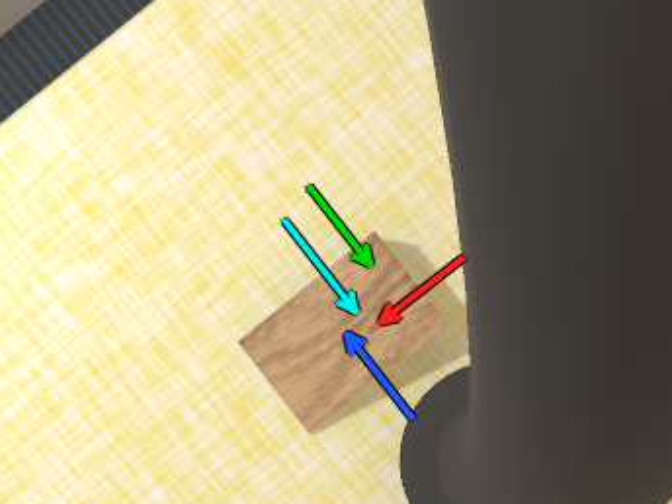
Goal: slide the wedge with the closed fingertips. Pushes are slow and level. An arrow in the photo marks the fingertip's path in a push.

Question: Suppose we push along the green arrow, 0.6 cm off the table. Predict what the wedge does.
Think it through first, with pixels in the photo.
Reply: The push goes from (309, 187) to (369, 263).
In the photo, it goes mostly down.
The center of mass is at (359, 319).
The push's line passes right of the center of mass.
Pushing down, right of the center of mass, turns it clockwise.
Answer: It slides, and turns clockwise by about 20° (seen from above).
